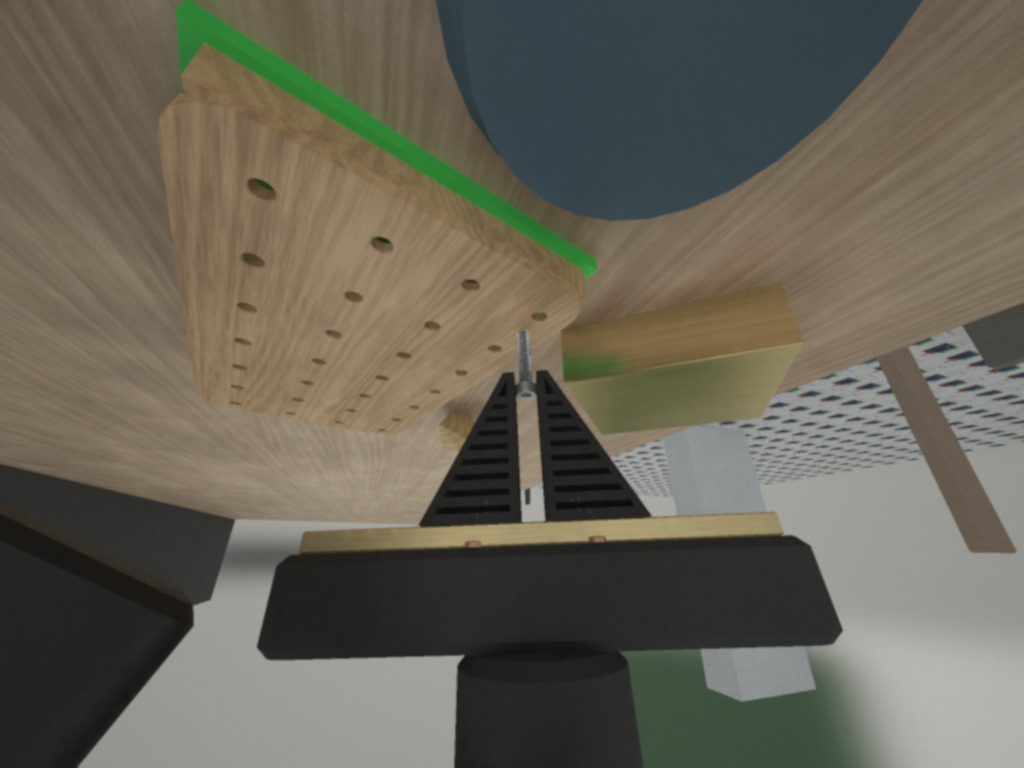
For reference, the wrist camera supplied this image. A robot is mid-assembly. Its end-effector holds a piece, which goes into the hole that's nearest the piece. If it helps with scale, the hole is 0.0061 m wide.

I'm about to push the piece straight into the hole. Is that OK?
No. Tilt the piece's tail end 3 deg further from the camera, pivoting on its tip. Move the piece 6 mm to the right and 8 mm nearer to the camera. Then guide it straight in.
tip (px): (523, 333)
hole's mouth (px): (538, 317)
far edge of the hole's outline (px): (538, 321)
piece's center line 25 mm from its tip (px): (526, 389)
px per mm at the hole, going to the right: 2.6
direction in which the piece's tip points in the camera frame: [-0.02, -0.88, 0.47]
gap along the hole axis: 2 mm
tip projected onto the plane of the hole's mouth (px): (523, 329)
